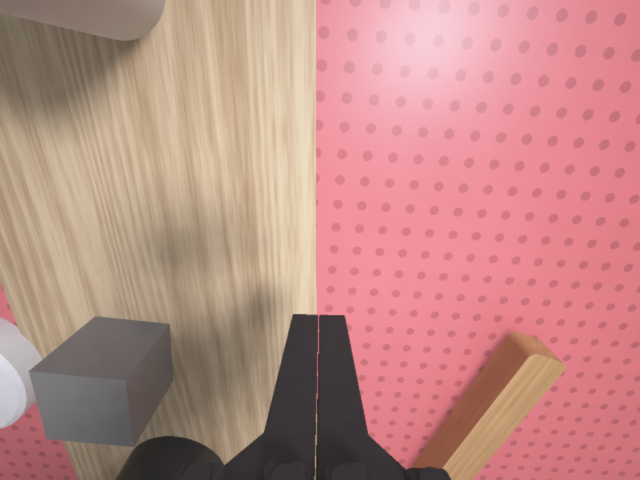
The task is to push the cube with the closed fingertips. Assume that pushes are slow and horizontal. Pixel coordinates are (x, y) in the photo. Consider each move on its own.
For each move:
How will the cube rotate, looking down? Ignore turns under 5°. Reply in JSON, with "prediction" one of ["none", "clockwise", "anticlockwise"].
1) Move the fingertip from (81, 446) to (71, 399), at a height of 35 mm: {"prediction": "clockwise"}
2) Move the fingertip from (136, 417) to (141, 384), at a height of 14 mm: {"prediction": "anticlockwise"}
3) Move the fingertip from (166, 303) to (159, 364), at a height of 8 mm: {"prediction": "clockwise"}
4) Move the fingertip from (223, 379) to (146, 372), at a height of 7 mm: {"prediction": "clockwise"}
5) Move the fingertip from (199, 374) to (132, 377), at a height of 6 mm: {"prediction": "clockwise"}
